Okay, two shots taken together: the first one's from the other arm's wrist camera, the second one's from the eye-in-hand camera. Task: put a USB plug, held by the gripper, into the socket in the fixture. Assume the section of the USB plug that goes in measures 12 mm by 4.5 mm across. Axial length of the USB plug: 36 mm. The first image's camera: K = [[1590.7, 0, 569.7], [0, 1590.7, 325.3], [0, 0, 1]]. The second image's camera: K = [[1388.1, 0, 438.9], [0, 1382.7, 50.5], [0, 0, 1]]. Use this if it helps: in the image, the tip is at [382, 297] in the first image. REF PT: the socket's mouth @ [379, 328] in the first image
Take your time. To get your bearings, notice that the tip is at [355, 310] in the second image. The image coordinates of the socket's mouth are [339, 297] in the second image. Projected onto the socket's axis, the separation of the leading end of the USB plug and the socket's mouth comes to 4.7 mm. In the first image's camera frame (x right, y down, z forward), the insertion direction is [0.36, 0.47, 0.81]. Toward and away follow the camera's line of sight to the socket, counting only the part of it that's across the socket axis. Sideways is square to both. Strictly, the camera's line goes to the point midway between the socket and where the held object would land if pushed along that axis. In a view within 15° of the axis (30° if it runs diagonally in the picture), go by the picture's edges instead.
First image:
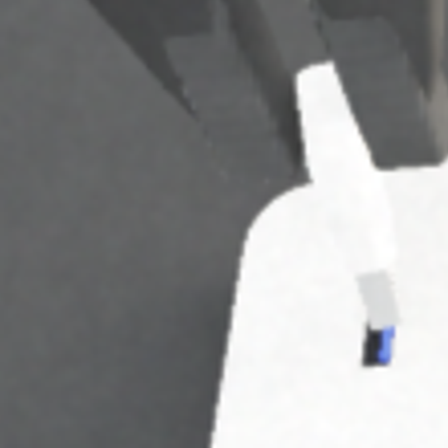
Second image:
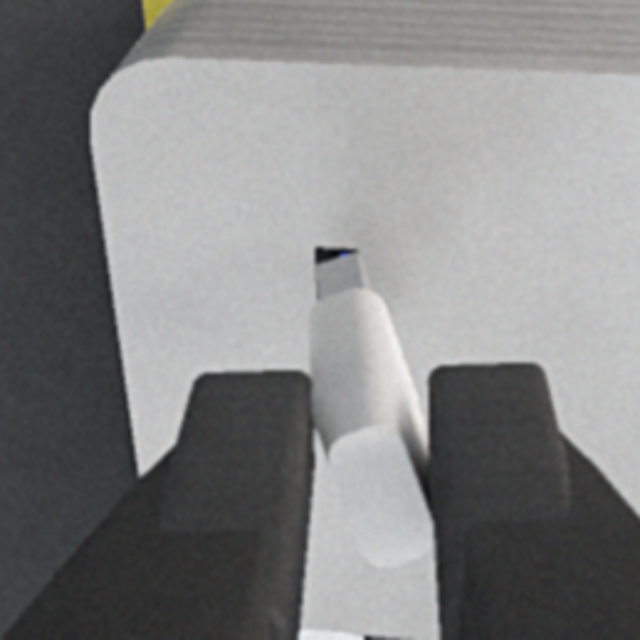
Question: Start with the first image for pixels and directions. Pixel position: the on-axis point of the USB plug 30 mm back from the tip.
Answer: [333, 131]
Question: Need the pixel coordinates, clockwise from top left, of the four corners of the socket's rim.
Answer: [368, 292], [399, 287], [391, 365], [359, 369]
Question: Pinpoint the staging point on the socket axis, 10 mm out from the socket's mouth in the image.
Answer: [345, 293]
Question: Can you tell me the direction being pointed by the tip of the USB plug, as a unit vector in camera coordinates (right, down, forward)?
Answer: [0.11, 0.66, 0.74]
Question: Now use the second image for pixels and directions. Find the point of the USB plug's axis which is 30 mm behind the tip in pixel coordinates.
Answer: [376, 459]
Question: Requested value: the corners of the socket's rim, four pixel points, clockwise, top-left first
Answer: [313, 246], [359, 248], [364, 346], [319, 343]
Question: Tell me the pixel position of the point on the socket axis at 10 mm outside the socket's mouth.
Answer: [319, 356]
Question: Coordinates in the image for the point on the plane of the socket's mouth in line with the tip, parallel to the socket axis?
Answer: [363, 283]
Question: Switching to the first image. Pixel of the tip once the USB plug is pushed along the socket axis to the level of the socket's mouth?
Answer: [398, 313]
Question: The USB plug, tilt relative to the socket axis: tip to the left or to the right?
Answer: Left
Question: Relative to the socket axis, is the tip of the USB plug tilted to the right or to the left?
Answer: Left
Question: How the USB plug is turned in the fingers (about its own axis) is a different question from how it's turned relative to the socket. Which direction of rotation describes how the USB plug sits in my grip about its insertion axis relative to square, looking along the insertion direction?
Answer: Counterclockwise
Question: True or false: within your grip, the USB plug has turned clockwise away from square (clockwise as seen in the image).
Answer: False
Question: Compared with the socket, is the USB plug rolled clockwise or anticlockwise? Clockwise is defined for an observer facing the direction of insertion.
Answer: Anticlockwise
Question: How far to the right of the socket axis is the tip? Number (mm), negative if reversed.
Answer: 3.2
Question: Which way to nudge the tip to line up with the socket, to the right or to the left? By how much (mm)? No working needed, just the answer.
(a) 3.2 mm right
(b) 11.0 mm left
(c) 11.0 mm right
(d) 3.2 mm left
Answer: d
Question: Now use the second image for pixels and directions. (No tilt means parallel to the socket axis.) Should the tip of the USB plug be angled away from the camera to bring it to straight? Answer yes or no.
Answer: no
